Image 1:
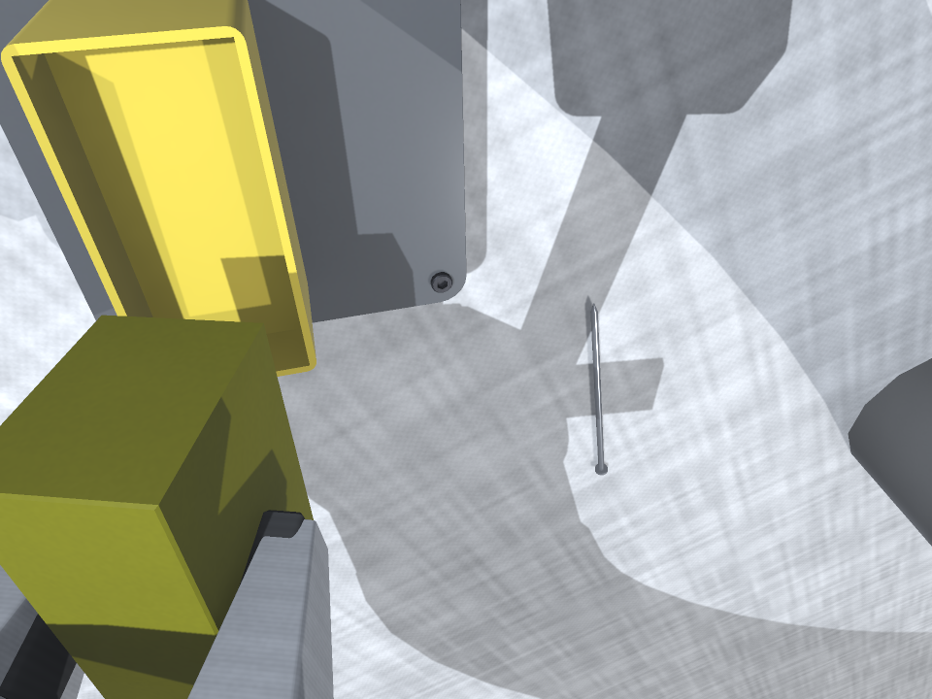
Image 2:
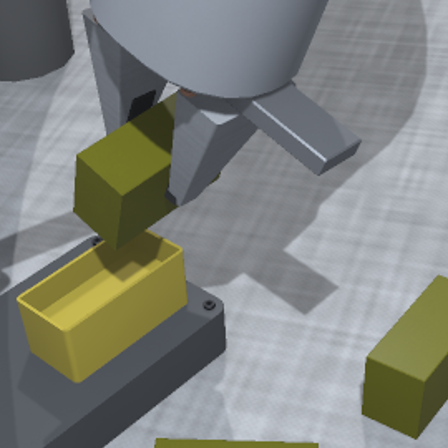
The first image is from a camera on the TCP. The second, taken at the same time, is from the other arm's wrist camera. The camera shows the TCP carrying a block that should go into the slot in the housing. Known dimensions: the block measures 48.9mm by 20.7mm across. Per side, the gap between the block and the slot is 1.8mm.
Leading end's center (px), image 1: (230, 454)
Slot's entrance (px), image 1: (191, 242)
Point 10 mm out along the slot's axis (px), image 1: (186, 281)
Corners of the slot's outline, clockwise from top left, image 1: (11, 56), (233, 36), (309, 365), (160, 391)
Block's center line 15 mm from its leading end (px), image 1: (185, 541)
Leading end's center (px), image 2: (147, 195)
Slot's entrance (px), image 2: (100, 273)
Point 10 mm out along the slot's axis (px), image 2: (96, 250)
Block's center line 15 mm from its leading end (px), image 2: (152, 165)
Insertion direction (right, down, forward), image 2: [0.10, 0.70, 0.71]
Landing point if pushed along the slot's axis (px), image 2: (153, 238)
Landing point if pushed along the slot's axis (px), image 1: (232, 372)
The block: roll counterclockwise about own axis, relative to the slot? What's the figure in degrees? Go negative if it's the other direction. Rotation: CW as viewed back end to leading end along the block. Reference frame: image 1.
0
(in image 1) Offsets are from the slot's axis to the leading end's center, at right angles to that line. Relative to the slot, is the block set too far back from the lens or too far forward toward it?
Too far back from the lens, 24 mm.
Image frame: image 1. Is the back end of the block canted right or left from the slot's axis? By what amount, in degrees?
20 degrees left
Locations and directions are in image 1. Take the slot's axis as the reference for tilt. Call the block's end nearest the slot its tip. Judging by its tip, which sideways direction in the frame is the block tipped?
Right
